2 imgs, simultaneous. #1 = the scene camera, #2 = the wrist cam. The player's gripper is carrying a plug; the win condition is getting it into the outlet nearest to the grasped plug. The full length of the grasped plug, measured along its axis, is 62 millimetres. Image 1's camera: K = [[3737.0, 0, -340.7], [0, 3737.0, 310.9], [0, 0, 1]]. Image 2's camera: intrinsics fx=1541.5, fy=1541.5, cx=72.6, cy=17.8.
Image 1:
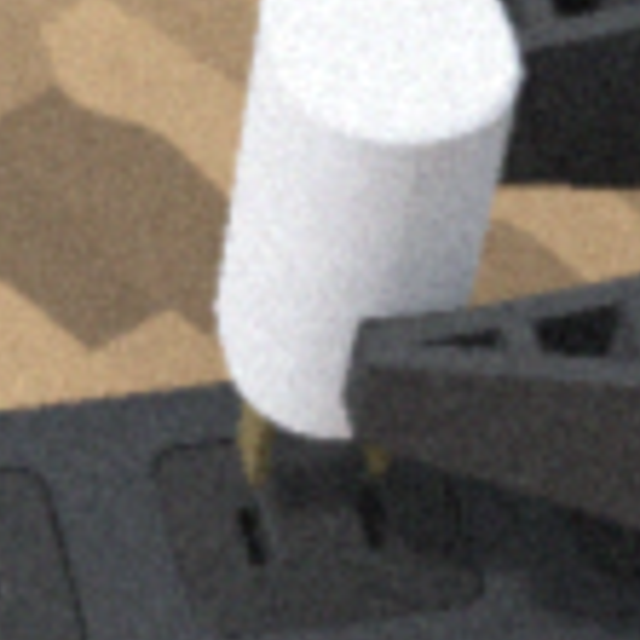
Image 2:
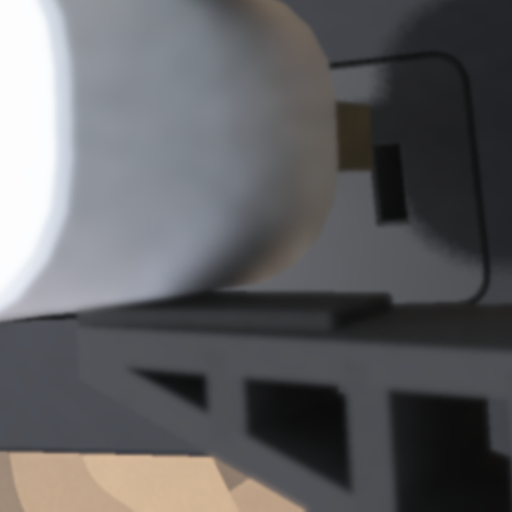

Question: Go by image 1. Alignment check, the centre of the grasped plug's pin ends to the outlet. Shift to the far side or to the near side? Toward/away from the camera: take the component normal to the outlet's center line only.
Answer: near side
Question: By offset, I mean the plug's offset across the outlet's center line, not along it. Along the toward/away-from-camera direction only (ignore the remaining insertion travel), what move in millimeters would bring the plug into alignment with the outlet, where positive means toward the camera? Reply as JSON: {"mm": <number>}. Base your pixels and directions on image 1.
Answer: {"mm": 4.4}
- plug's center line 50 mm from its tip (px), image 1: [374, 126]
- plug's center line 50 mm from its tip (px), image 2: [22, 126]
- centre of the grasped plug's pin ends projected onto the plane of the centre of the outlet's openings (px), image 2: [323, 139]
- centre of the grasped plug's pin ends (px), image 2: [303, 140]
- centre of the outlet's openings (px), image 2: [328, 187]
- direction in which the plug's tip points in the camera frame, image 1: [0.01, 0.66, 0.76]
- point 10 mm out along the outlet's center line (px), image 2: [289, 193]
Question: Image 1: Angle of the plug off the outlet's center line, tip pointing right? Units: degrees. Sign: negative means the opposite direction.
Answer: 1
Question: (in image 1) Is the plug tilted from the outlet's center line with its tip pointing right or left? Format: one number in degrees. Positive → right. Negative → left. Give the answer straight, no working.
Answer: 1
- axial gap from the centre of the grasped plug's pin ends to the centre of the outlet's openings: 5.3 mm
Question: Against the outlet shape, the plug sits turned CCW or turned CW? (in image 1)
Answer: CW
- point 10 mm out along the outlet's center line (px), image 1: [329, 469]
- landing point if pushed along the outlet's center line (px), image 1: [304, 488]
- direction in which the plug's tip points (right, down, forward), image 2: [0.52, 0.09, 0.85]
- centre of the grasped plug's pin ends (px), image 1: [310, 458]
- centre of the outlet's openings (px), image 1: [316, 525]
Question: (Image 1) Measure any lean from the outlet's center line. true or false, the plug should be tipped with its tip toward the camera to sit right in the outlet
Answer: false
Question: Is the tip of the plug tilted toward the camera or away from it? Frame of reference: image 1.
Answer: toward
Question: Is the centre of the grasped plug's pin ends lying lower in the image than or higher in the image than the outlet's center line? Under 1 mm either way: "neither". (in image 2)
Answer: higher
